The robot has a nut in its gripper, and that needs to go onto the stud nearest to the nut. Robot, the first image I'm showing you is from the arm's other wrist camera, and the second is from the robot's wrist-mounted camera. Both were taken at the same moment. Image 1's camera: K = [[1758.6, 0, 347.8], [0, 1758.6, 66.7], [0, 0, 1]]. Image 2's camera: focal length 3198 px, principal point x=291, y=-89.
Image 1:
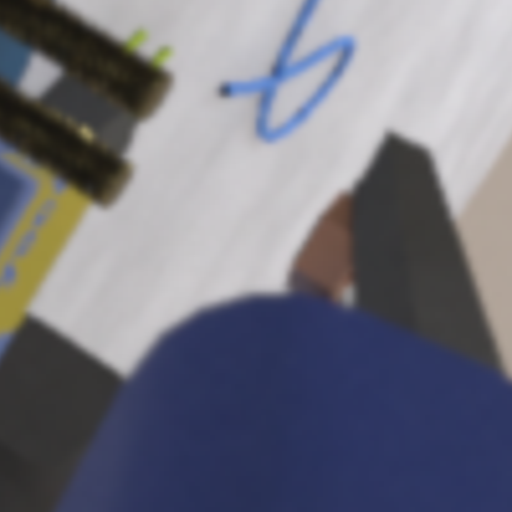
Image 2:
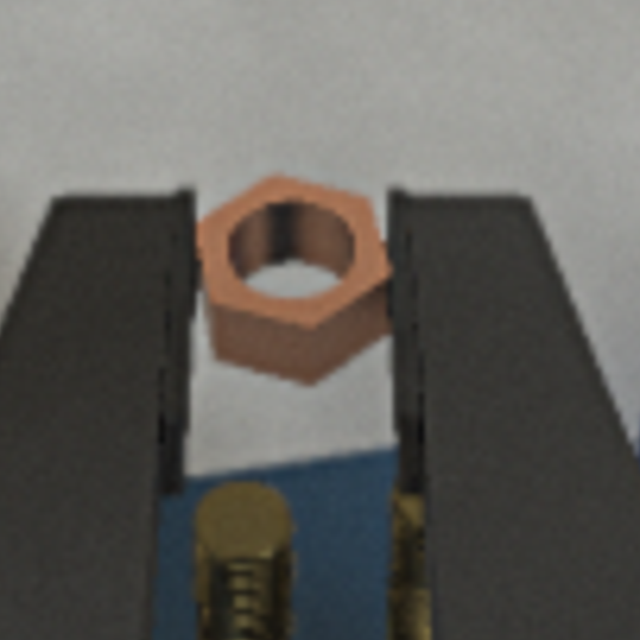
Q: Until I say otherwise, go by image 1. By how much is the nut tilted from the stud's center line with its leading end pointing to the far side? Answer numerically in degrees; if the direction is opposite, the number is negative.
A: -0.7
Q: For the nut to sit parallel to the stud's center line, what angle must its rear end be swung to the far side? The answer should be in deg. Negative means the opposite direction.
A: -0.7
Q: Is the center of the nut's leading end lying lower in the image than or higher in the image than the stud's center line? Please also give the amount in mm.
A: 3 mm lower
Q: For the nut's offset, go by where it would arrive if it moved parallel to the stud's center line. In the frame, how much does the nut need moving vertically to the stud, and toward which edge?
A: 3 mm, toward the top edge
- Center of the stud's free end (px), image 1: x=158, y=98
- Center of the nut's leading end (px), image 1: x=312, y=237
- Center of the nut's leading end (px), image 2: x=292, y=311
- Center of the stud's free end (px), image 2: x=242, y=518
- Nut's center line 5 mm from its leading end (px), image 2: x=291, y=249
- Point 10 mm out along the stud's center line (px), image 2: x=240, y=412
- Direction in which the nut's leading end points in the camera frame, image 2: [0.01, 0.74, 0.67]
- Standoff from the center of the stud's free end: 20 mm
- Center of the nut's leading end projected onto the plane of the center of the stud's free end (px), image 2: x=292, y=535
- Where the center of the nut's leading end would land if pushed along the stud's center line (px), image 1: x=140, y=125
